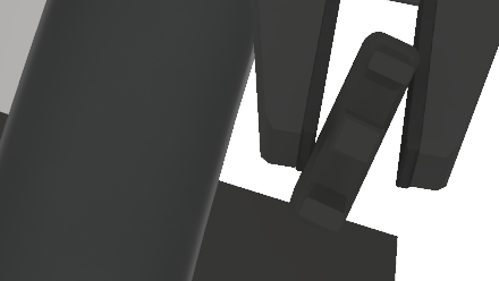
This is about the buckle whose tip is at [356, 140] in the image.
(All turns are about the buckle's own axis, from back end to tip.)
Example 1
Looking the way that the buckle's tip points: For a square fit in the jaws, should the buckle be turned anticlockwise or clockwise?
clockwise

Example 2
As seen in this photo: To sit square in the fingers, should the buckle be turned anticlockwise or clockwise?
anticlockwise

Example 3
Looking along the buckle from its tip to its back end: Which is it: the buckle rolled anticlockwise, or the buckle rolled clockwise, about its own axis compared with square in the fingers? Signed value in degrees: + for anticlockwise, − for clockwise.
-15

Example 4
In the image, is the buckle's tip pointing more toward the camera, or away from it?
toward

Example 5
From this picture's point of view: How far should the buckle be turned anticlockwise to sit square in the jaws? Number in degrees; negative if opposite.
15
